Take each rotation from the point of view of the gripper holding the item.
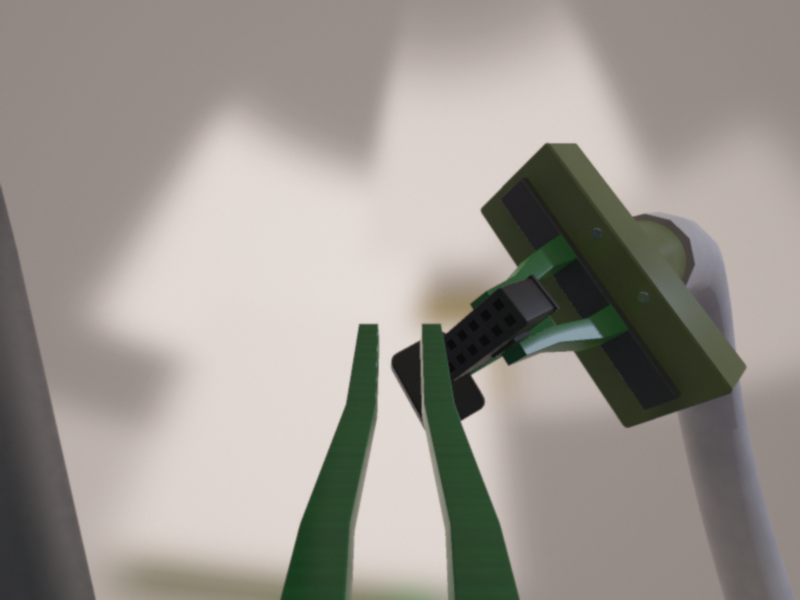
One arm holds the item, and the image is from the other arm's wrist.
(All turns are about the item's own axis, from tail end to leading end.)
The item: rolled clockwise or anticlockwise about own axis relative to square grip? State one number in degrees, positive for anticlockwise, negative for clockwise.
-4
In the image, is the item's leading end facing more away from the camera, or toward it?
Toward
